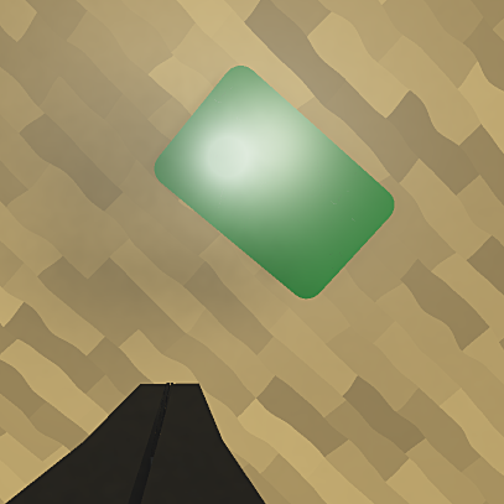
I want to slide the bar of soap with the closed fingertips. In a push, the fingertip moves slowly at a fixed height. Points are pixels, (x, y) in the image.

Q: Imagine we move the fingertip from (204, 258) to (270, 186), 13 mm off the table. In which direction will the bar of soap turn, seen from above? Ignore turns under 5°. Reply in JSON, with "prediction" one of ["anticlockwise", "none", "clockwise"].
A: {"prediction": "none"}
